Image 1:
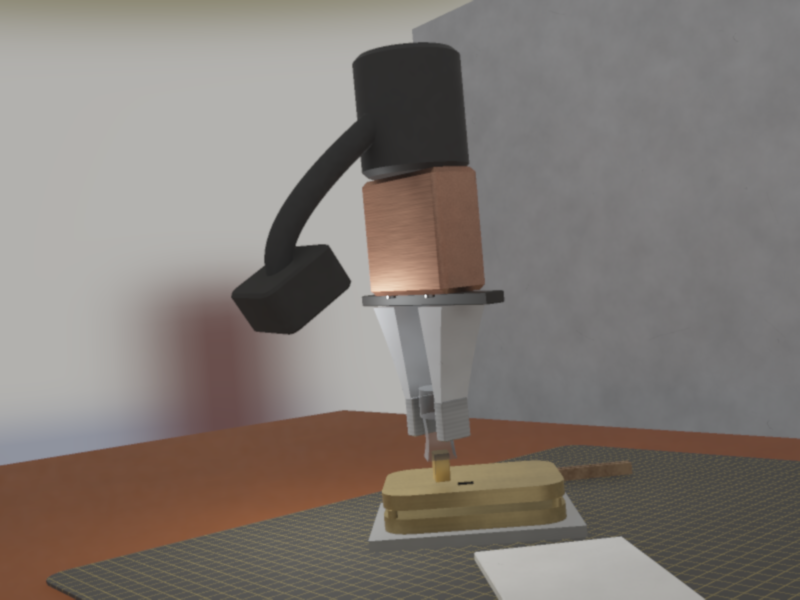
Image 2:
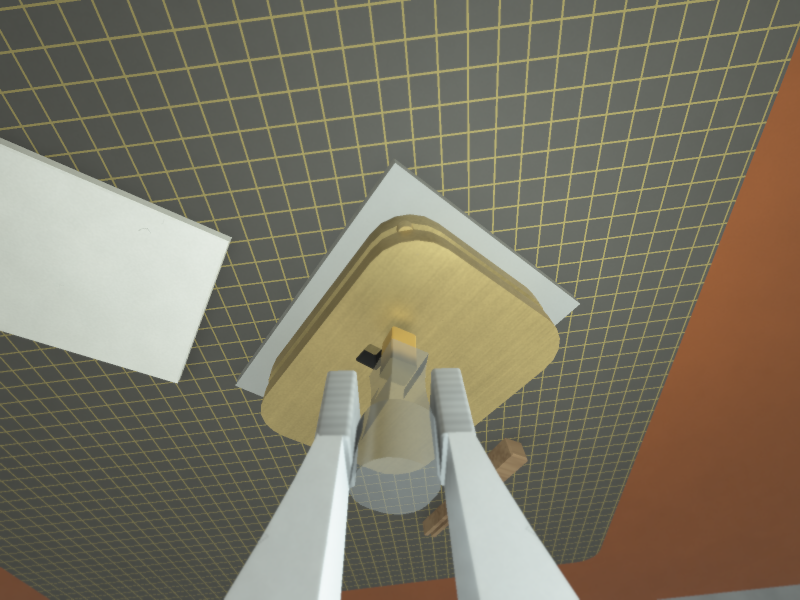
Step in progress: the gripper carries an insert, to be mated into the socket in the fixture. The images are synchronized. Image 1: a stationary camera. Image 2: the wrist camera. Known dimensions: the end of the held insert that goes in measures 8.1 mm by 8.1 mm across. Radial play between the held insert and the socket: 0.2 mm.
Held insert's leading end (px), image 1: (442, 479)
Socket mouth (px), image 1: (465, 483)
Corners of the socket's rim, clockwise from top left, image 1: (457, 482), (473, 481), (474, 484), (457, 485)
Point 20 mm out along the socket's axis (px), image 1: (462, 445)
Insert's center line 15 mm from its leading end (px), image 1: (440, 451)
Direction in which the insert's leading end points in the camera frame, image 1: [0.06, 0.99, 0.08]
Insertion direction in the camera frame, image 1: [0.08, 1.00, -0.01]
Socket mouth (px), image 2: (372, 357)
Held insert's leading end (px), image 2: (399, 339)
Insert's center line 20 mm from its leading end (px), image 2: (397, 384)
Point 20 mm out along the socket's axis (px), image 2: (373, 404)
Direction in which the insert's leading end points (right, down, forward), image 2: [0.02, -0.52, 0.86]
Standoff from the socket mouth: 2 mm
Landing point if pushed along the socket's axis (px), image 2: (398, 334)
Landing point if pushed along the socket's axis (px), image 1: (442, 484)
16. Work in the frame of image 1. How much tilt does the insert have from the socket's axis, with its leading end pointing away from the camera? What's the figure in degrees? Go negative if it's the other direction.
5
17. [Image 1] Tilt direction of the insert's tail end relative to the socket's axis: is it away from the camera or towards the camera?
Towards
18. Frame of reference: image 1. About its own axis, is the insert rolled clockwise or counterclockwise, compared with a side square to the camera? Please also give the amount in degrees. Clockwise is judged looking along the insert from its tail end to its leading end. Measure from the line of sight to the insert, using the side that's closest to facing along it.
Can't tell exactly from this view: probably between 8° clockwise and 23° counterclockwise. A closer look or another angle would help.
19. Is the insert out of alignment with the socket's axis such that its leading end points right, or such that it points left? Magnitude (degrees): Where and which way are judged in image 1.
Left, 1°
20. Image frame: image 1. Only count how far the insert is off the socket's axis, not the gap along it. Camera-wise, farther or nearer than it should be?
Farther
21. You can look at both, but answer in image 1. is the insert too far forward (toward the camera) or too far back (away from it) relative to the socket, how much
too far back, 1 mm
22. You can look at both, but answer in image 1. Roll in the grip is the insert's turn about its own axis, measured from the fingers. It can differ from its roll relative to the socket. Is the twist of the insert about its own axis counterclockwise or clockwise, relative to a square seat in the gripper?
Clockwise
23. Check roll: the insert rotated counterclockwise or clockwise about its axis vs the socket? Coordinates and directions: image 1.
Counterclockwise
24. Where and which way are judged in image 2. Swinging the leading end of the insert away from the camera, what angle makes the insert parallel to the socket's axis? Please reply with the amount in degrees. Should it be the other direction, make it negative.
-2
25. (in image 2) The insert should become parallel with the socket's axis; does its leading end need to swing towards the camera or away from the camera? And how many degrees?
Towards, 2°
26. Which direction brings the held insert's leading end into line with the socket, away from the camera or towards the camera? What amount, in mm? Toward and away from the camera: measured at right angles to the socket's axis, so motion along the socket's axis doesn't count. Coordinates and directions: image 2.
Away, 9 mm
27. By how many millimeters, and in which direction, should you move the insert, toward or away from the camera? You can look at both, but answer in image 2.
9 mm away from the camera
